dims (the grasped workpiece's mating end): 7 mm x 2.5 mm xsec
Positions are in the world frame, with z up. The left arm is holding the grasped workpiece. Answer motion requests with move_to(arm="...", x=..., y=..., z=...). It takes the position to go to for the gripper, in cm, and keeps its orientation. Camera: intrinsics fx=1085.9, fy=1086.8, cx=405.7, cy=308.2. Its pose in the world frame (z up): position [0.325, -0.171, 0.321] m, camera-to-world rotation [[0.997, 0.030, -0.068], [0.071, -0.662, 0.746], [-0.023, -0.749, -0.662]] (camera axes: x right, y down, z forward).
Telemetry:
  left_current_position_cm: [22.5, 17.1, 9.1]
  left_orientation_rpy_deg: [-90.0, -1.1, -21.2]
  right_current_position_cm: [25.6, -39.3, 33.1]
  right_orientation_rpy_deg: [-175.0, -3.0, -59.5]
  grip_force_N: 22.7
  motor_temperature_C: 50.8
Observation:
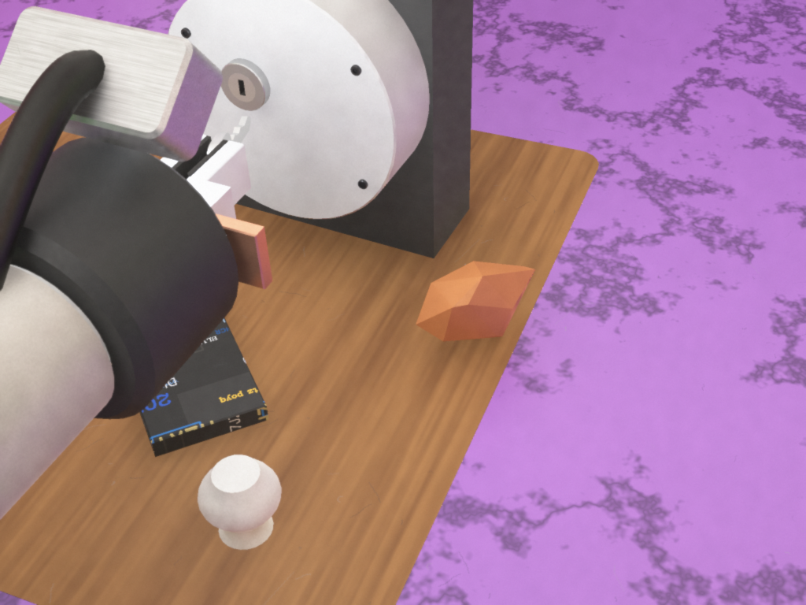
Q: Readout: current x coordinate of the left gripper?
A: 22.5 cm

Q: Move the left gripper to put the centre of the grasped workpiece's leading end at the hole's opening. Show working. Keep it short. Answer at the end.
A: Now at [22.5, 17.1, 9.1]
Move by [-0.3, 1.1, 0.8]
x: 22.5 - 0.3 = 22.2
y: 17.1 + 1.1 = 18.2
z: 9.1 + 0.8 = 9.9
Answer: move_to(arm="left", x=22.2, y=18.2, z=9.9)
